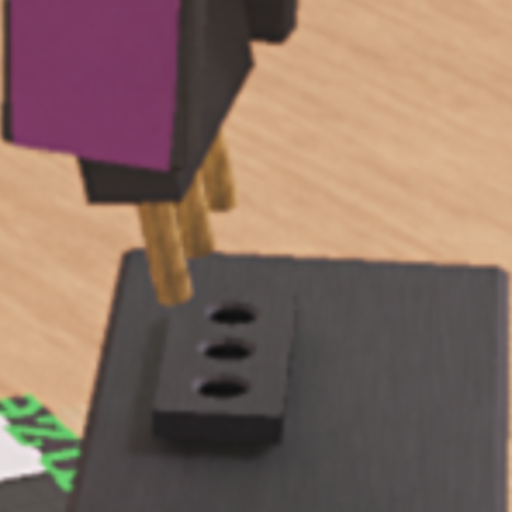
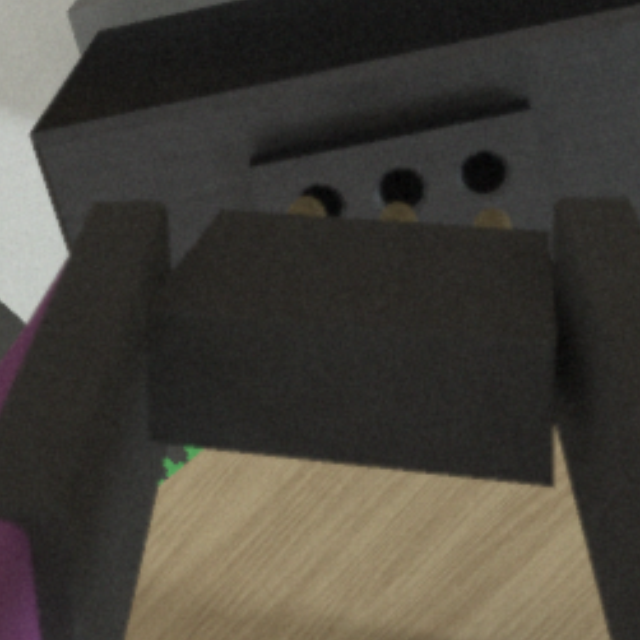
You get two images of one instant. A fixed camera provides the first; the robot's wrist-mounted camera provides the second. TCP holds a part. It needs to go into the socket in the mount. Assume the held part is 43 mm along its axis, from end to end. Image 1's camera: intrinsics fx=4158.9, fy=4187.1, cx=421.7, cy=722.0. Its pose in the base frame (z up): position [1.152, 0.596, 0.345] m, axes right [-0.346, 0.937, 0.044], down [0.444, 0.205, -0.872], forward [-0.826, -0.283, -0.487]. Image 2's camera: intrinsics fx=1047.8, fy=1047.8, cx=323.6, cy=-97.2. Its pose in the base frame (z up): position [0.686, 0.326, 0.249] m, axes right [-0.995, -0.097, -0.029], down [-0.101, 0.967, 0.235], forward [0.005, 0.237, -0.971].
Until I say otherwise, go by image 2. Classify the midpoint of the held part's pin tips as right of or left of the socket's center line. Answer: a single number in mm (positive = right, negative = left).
-0.7
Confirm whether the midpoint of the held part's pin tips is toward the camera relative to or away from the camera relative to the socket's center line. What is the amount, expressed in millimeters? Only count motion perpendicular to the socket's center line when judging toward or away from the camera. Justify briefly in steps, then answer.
Image 2: tip at (398, 220), socket at (401, 192)
Image 1: tip at (198, 249), socket at (227, 348)
Let g be the gap along the axis, d the offset away from image 2's camera, and s the offset to the right in image 2
s ≈ -0.7 mm
In image 2 it looks 3.4 mm out along the axis: 0.49 g + 0.87 d = 3.4
In image 1 it looks 13.1 mm out along the axis: 0.91 g - 0.08 d + 0.4 s = 13.1
Solving: g = 14.3 mm, d = -4.2 mm
Answer: toward, 4.2 mm
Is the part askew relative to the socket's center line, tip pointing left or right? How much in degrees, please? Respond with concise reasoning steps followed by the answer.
Tip at (398, 220)
30 mm back along its center line: (364, 327)
If it were straight, that would be at (410, 376)
The difference has a component of 42.2 px left
At about 9.88 px/mm, that's 42.2 / 9.88 = 4.3 mm
Its back end leans asin(4.3 / 30) = 8° that way, so its tip points right
Answer: right, 8°
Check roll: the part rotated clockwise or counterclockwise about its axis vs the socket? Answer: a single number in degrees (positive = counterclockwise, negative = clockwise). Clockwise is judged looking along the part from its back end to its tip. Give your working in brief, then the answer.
Across its tip, its midline runs from (291, 213) to (509, 227)
Matched to the socket, that would run from (294, 235) to (507, 204)
So it's rolled about 12° clockwise
Answer: -12
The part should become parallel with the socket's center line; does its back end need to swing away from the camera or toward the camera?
away
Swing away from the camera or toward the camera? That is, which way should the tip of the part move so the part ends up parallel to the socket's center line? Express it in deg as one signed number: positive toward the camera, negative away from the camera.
11
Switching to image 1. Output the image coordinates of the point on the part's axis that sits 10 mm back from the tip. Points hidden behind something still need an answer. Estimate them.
(184, 183)
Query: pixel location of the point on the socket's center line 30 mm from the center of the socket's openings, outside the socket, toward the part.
(232, 139)
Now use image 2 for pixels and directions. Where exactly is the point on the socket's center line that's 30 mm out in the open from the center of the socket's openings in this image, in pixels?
(412, 323)
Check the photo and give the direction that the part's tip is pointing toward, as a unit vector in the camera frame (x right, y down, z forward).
[0.19, -0.06, 0.98]
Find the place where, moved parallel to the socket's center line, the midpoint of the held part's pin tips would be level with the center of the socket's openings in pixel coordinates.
(394, 167)
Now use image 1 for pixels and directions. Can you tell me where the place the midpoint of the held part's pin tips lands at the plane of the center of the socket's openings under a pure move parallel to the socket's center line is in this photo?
(197, 347)
